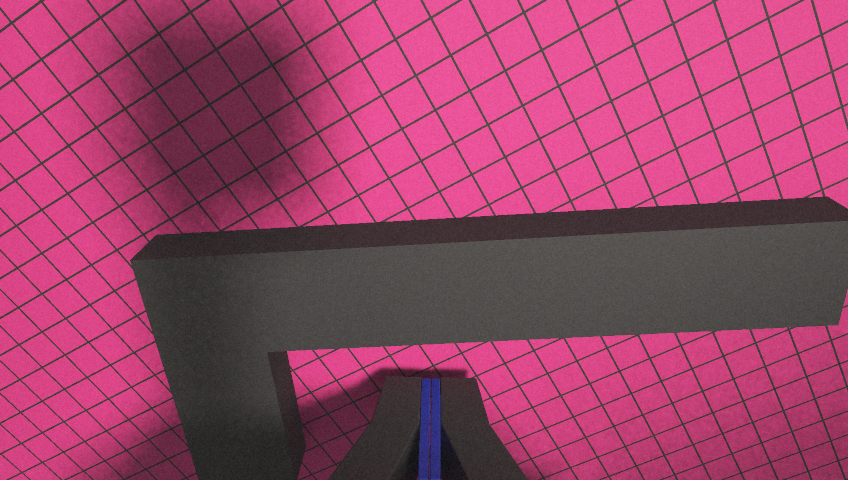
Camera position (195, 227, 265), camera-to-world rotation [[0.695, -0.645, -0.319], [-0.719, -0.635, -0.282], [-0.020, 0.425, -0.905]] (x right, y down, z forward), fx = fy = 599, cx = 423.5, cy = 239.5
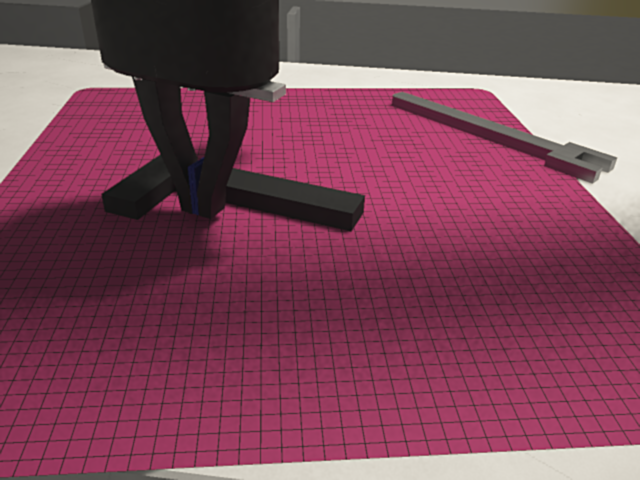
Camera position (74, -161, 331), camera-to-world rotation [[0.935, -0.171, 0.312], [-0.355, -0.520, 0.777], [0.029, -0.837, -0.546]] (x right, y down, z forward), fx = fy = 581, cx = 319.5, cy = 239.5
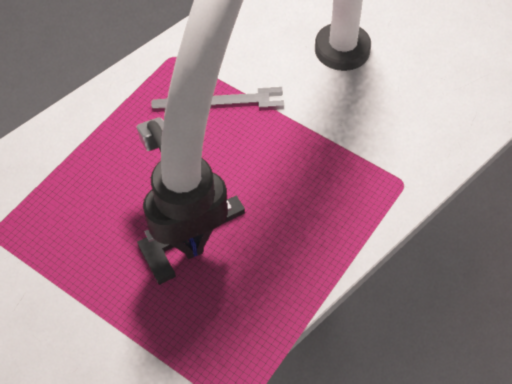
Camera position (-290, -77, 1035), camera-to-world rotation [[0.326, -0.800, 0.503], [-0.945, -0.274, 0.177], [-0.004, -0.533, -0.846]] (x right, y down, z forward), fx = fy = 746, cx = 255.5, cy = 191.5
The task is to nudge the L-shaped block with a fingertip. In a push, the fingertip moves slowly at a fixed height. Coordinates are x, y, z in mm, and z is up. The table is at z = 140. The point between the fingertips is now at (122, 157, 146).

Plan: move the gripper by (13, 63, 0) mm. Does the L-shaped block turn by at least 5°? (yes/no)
yes

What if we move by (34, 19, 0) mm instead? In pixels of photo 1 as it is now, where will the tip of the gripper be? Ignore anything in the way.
(473, 271)

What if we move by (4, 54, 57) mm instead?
(159, 446)
